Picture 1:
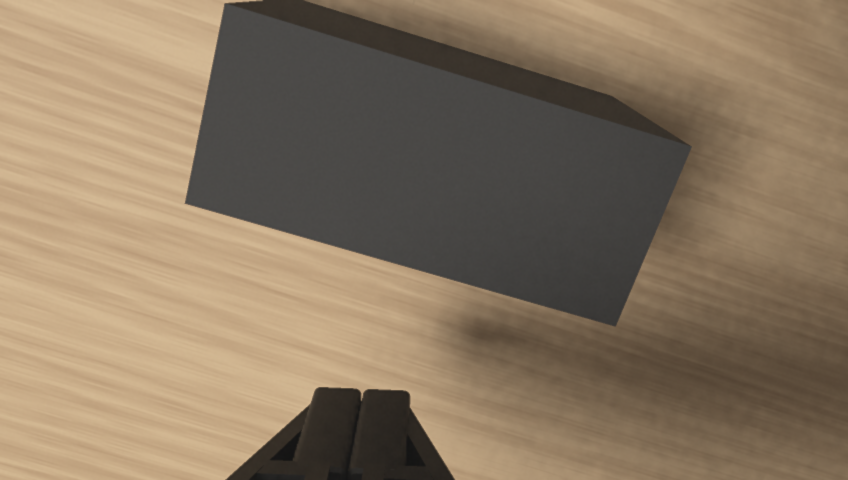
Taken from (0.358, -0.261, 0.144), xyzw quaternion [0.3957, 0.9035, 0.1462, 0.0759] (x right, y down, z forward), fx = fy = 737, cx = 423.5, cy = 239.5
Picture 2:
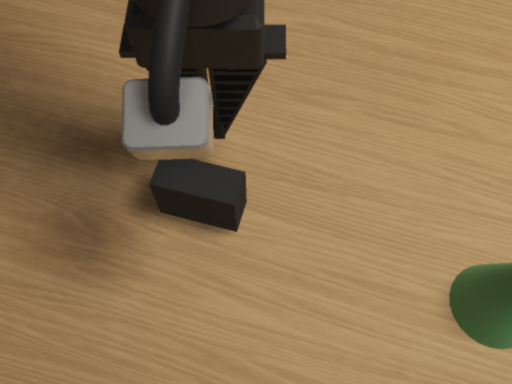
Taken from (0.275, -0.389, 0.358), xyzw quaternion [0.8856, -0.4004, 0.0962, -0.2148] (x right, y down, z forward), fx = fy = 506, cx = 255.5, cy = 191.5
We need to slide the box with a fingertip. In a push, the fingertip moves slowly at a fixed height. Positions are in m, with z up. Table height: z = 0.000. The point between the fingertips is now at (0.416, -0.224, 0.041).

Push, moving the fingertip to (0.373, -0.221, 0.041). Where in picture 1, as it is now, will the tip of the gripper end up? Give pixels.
(570, 252)

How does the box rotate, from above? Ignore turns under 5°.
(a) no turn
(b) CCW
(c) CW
b

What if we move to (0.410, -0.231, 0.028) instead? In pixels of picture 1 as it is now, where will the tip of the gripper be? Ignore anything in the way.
(364, 343)

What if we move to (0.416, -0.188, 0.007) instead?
(504, 438)

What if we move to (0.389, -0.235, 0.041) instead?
(426, 266)

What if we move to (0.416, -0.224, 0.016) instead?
(375, 355)
